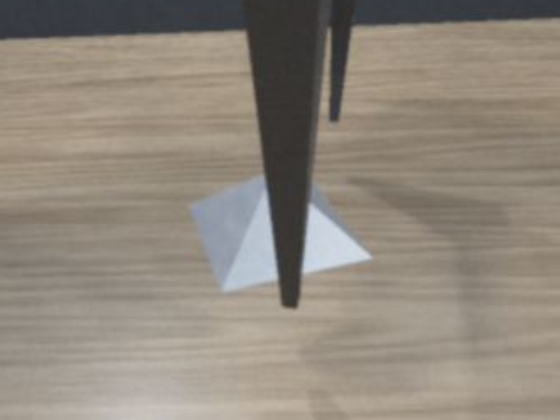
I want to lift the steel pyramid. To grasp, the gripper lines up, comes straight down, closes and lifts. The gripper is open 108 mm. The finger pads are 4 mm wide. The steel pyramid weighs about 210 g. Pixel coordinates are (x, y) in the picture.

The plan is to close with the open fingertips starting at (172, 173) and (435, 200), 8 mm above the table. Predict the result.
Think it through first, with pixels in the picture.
Way in: clear.
The fingers overlap it by 6 mm from their tips.
They meet a corner or a slope.
That's too steep for friction to hold.
Answer: It slips out of the fingers as they lift.
